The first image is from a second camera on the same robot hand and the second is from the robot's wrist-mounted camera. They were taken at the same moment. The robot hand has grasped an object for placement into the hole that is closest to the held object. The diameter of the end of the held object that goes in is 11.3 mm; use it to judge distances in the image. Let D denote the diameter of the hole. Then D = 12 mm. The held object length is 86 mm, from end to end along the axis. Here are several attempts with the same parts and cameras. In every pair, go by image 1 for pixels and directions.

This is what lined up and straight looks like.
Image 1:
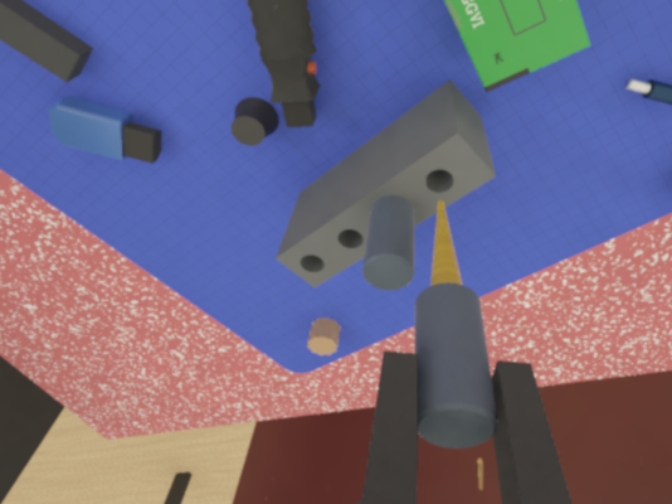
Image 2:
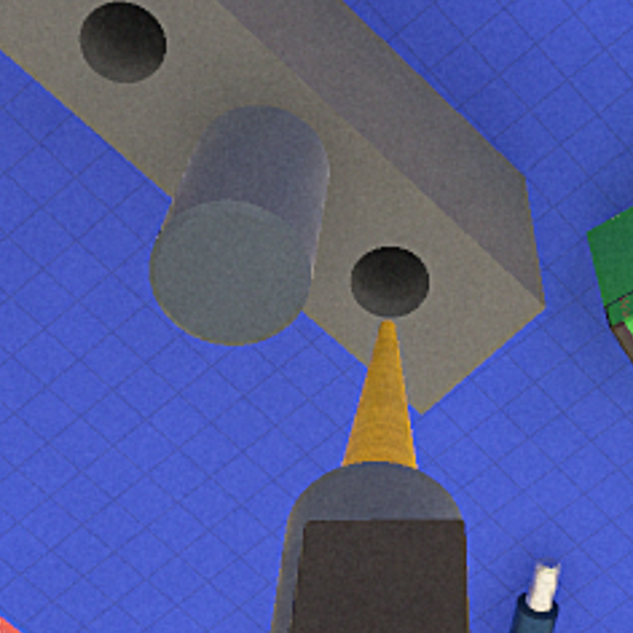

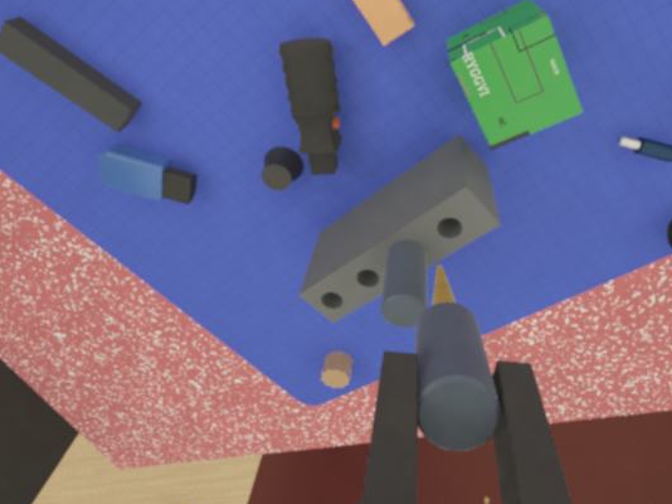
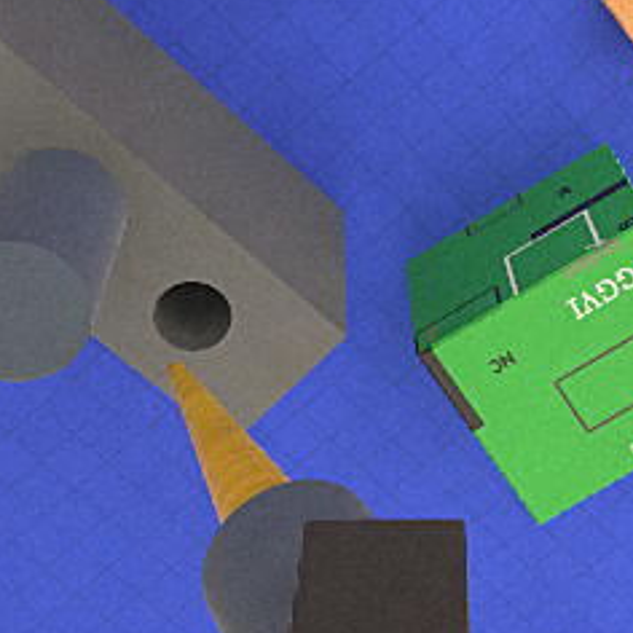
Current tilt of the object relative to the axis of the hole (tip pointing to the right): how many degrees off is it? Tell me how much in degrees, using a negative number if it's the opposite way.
-2

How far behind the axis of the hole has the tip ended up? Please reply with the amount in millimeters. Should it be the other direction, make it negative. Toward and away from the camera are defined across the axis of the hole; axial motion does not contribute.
-1.2
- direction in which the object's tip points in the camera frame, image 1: [0.06, -0.17, 0.98]
